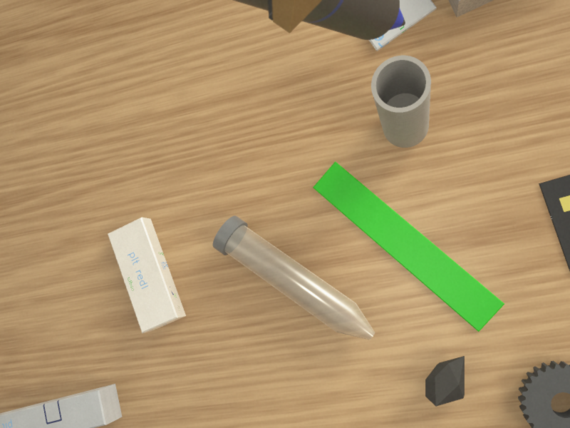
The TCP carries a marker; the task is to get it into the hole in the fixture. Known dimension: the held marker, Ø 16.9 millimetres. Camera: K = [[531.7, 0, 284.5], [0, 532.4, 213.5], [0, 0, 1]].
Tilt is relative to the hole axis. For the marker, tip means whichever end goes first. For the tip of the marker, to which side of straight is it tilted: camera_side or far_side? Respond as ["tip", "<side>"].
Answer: ["tip", "far_side"]
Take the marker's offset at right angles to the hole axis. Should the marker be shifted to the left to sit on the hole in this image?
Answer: Yes
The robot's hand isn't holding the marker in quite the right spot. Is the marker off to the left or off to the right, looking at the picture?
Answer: It's off to the right.
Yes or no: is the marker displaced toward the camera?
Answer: No
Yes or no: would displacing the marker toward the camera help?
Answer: Yes
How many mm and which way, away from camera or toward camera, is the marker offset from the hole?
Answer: 14 mm away from the camera.
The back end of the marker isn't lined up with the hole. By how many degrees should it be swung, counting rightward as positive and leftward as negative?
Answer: +16.7°
